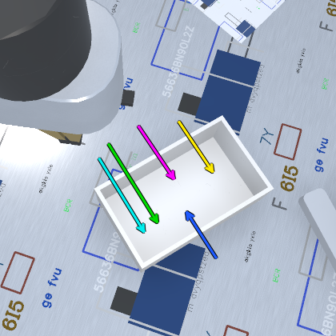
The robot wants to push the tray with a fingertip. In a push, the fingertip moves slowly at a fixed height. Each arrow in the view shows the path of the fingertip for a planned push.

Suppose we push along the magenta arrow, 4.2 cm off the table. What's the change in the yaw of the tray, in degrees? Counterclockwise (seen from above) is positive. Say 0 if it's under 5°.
0
